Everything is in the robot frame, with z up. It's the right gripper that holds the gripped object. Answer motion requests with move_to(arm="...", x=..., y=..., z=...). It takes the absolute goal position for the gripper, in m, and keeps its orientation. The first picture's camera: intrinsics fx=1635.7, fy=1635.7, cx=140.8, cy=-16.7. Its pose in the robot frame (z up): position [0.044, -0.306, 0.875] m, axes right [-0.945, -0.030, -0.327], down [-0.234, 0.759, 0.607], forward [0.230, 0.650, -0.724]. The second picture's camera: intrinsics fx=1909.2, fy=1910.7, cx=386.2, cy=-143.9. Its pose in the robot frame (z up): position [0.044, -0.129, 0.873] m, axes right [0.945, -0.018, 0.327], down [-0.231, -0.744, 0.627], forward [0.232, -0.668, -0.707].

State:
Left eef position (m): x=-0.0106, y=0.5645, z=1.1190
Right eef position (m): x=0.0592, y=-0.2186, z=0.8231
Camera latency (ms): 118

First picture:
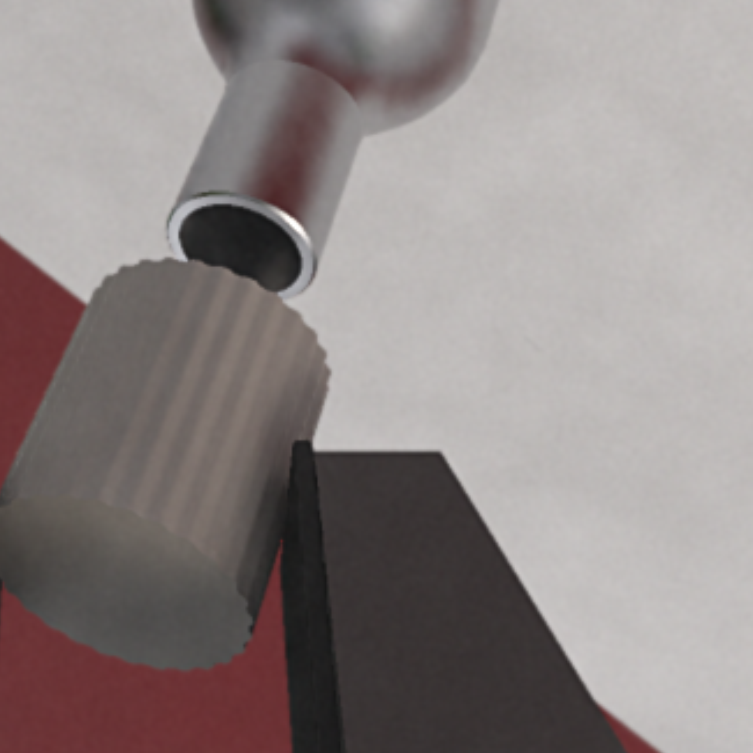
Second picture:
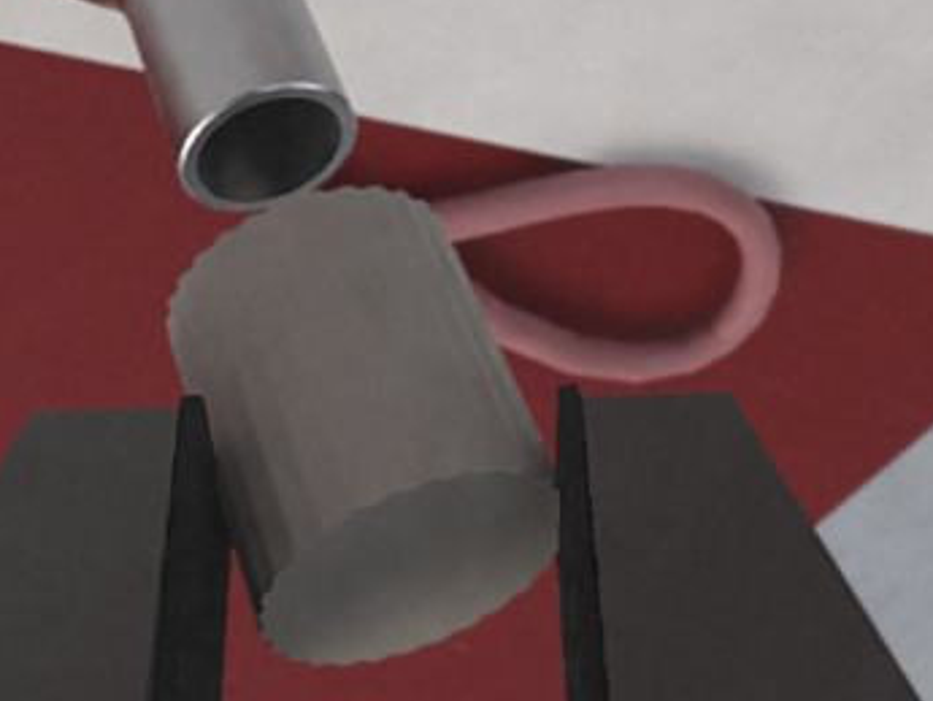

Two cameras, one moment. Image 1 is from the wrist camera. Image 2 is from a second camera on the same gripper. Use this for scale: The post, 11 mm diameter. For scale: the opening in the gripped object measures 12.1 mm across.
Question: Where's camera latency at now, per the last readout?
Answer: 118 ms
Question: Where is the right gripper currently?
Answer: x=0.0592, y=-0.2186, z=0.8231
